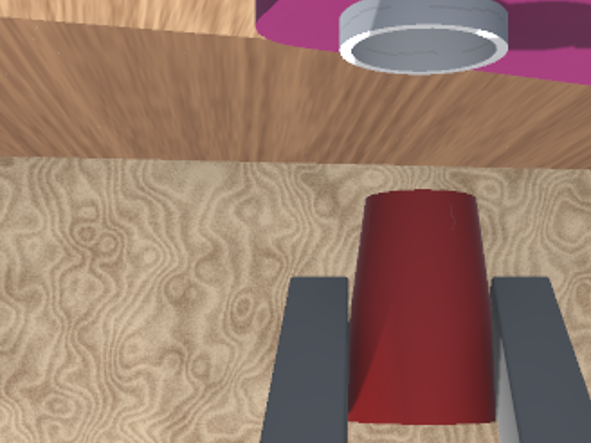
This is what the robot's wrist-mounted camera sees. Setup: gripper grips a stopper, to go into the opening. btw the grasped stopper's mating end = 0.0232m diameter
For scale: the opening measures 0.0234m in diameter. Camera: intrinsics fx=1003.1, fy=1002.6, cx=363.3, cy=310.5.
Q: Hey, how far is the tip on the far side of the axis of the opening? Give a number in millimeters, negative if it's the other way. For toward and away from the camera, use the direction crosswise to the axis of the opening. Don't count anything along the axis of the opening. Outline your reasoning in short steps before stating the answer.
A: Tip at [420, 199], opening at [423, 51]
Gap along the axis ≈ 23.2 mm
Pushed straight in, it lands at [420, 60]
Its miss has a component of 8.9 px away from the camera
Scale that way ≈ 1.78 px/mm
Offset = 8.9 / 1.78 = 5.0 mm
So: 5.0
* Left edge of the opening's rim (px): [351, 52]
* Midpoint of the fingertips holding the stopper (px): [418, 312]
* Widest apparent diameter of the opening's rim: 145 px
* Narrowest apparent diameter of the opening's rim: 43 px
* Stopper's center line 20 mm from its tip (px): [420, 319]
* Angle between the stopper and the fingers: 50°
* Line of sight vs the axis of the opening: 73°
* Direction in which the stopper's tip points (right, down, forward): [0.00, -1.00, 0.06]
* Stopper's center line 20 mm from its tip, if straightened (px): [420, 320]
